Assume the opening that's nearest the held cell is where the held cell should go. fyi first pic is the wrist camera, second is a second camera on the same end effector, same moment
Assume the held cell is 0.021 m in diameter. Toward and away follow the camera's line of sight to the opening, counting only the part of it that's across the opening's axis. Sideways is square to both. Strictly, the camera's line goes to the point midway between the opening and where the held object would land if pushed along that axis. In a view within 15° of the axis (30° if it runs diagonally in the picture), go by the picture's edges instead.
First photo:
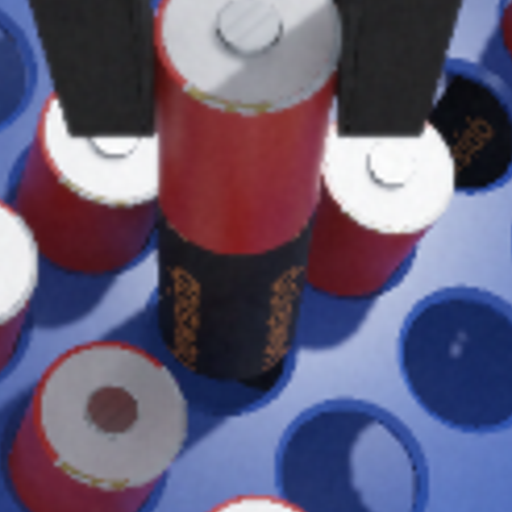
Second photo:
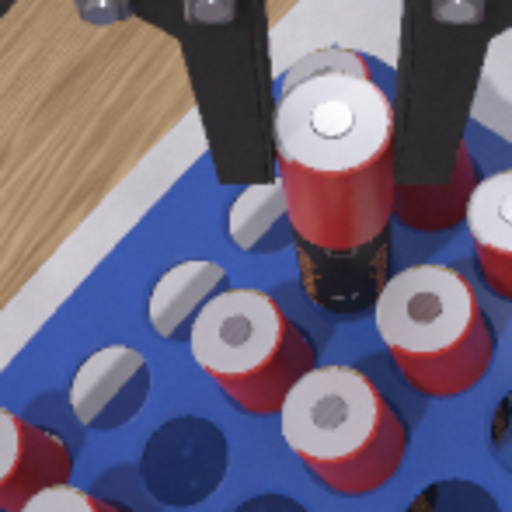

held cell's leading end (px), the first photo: x=227, y=318
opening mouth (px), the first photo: x=220, y=338
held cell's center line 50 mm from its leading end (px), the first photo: x=241, y=131
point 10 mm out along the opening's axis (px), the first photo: x=236, y=314
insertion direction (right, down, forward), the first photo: [-0.25, 0.26, 0.93]
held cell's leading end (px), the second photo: x=345, y=271
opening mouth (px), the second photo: x=350, y=275
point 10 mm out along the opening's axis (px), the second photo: x=340, y=256
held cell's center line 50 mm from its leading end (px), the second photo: x=337, y=173
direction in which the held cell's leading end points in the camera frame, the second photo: [0.04, 0.23, 0.97]
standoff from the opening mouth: 5.0 mm
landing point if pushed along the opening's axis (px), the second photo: x=351, y=280
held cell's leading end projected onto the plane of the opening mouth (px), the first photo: x=219, y=330
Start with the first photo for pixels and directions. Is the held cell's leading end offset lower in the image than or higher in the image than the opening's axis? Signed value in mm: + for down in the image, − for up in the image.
-1.3
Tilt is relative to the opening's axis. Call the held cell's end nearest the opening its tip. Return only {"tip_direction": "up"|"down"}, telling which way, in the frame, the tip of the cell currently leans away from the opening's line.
{"tip_direction": "down"}
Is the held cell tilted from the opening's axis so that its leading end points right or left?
right
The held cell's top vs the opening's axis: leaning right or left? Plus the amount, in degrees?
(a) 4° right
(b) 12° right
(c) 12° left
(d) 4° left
c
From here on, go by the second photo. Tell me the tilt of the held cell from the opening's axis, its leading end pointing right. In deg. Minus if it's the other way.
-9
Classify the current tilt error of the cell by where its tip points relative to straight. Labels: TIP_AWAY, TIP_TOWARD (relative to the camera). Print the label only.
TIP_AWAY
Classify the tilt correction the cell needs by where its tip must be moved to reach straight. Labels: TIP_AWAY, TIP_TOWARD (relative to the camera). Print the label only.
TIP_TOWARD
